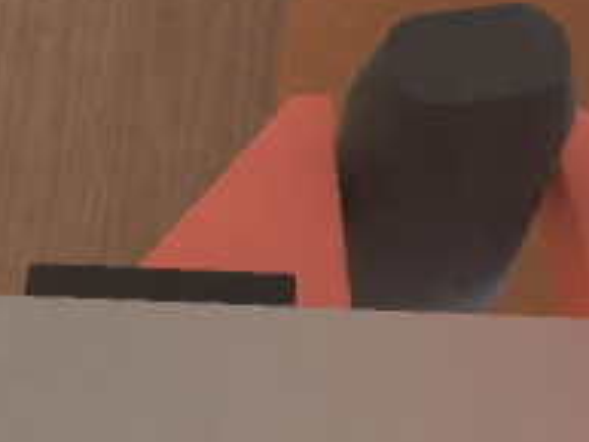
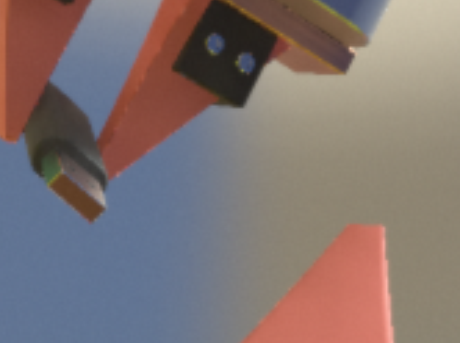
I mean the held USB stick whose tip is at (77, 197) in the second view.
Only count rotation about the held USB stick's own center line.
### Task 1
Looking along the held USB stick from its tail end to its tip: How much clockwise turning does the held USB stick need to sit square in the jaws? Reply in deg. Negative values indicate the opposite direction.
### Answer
12

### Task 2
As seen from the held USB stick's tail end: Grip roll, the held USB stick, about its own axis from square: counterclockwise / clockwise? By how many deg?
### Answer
12° counterclockwise

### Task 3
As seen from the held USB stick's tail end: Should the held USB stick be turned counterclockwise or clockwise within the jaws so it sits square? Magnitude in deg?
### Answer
12° clockwise

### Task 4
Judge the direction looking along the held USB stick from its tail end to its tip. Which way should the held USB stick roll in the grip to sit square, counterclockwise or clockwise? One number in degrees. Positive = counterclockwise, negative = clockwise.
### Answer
-12
